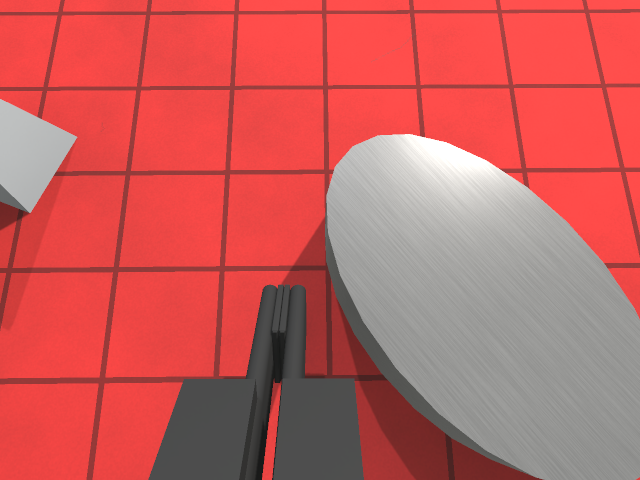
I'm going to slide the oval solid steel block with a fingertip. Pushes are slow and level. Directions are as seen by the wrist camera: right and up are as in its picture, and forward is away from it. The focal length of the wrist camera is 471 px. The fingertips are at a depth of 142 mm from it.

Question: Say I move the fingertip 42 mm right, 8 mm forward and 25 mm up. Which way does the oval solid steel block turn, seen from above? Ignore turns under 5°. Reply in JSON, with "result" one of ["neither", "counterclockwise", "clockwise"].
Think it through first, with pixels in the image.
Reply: The push goes from [285, 308] to [418, 226].
In the image, it goes mostly right.
The center of mass is at [468, 301]. Projected to the push's height, it's at [472, 299].
The push's line passes above the center of mass.
Pushing right, above the center of mass, turns it clockwise.
Answer: {"result": "clockwise"}

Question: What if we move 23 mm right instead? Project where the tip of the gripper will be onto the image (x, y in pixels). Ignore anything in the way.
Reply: [360, 308]

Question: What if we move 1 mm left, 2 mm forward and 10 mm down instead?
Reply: [283, 341]
